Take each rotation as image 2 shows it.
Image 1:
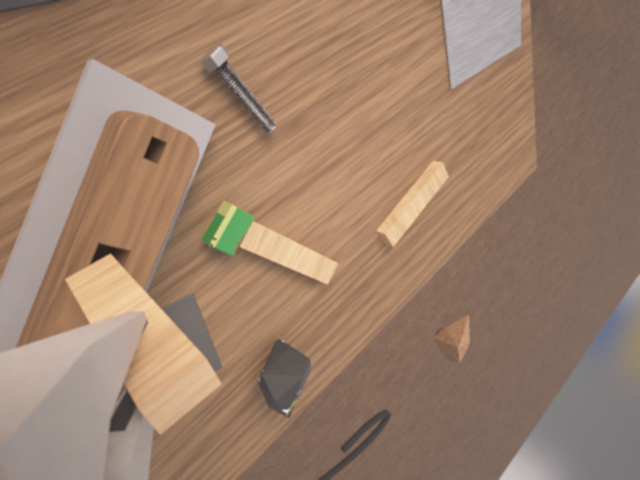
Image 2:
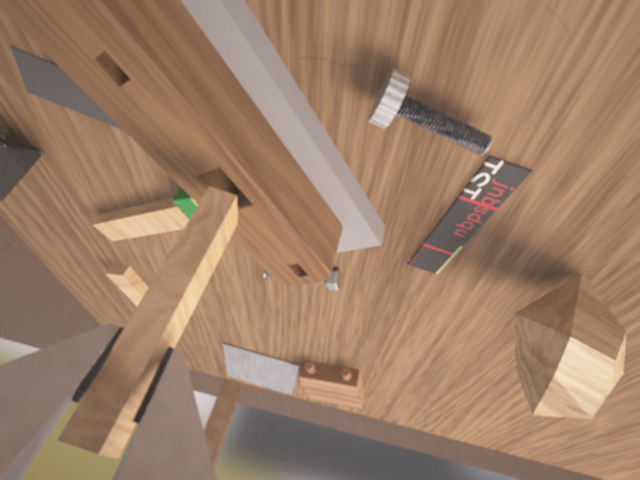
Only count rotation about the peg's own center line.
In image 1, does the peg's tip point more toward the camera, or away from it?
Away
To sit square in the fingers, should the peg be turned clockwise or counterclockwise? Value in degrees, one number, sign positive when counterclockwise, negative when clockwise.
-17
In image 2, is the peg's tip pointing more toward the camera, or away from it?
Away
